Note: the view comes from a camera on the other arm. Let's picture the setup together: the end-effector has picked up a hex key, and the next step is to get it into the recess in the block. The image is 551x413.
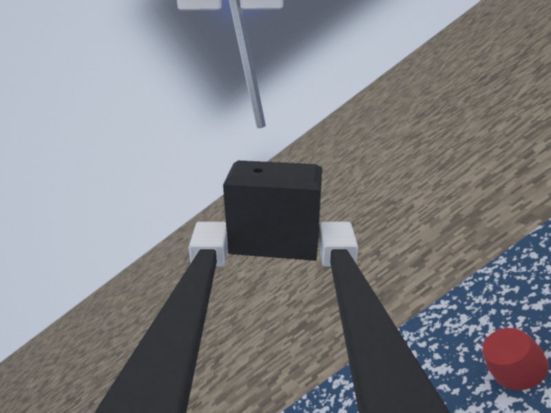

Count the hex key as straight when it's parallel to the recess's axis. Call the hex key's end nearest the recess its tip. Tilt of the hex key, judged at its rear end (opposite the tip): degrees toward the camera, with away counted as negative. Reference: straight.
-2°

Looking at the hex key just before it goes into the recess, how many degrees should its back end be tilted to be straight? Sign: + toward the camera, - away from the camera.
+2°

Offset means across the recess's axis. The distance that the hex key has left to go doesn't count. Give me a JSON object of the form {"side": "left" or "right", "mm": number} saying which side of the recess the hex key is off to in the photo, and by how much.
{"side": "right", "mm": 1.3}

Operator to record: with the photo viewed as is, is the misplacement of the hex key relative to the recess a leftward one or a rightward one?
Rightward

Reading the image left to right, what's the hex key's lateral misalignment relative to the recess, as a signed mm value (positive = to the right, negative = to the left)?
+1.3 mm

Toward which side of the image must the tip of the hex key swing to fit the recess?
Left
